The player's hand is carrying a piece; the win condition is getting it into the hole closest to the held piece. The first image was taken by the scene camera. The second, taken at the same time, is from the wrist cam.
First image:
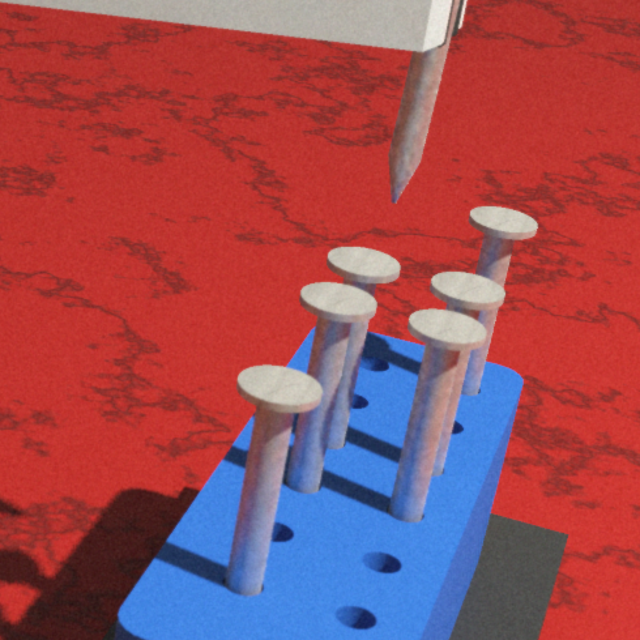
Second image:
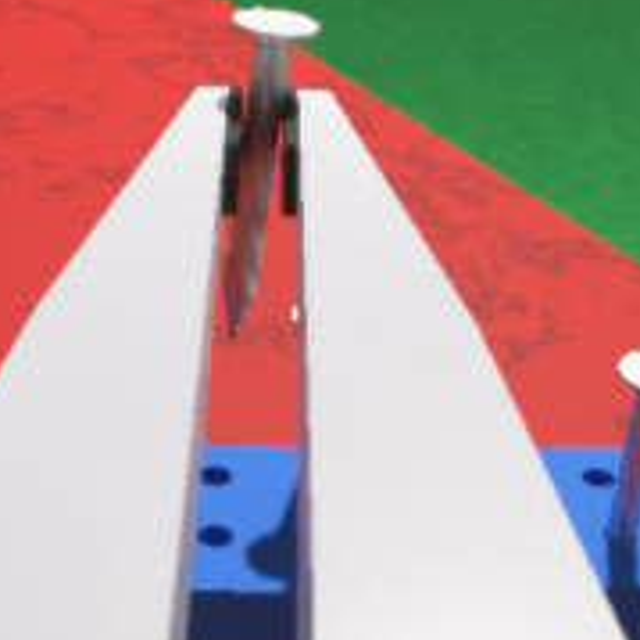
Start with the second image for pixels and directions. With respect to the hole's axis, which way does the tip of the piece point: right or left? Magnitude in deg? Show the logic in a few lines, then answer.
Tip at (232, 338)
30 mm back along its center line: (265, 104)
If it were straight, that would be at (245, 106)
The difference has a component of 19.3 px right
At about 8.84 px/mm, that's 19.3 / 8.84 = 2.2 mm
Its top leans asin(2.2 / 30) = 4° that way, so its tip points left
So: 4° left

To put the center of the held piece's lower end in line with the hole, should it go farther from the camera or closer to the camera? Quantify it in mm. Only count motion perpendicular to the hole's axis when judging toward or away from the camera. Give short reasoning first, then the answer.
The second image: tip at (232, 338), hole at (215, 536)
The first image: tip at (393, 202), hole at (351, 400)
Let g be the gap along the axis, d the offset away from the second image's camera, and s the offset to the right in the second image
s ≈ 0.6 mm
In the second image it looks 23.9 mm out along the axis: 0.79 g + 0.62 d = 23.9
In the first image it looks 0.2 mm across the axis (right is positive): 0.98 d - 0.19 s = 0.2
Solving: g = 30.0 mm, d = 0.3 mm
So: 0.3 mm closer

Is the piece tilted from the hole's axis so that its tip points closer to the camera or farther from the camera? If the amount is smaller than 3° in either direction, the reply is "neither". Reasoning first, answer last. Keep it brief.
If it were straight, the piece would be seen about 60° from end-on
It's seen about 62° from end-on
Its top leans 62 - 60 = 2° farther from the camera, so its tip points closer to the camera
So: neither
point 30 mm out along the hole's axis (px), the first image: (392, 201)
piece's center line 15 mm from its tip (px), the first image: (418, 97)
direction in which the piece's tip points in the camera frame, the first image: [-0.13, 0.82, 0.55]
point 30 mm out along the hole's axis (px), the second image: (227, 340)
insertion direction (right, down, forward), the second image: [-0.03, 0.96, 0.28]
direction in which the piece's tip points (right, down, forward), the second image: [-0.11, 0.96, 0.24]
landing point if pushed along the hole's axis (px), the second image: (219, 535)
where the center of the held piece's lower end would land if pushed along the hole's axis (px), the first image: (352, 402)

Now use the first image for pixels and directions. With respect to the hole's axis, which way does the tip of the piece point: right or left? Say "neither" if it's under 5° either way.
neither

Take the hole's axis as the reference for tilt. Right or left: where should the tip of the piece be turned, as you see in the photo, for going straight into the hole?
right

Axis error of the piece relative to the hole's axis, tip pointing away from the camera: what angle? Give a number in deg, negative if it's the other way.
+5

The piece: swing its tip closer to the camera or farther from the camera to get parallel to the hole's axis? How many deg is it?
5° closer
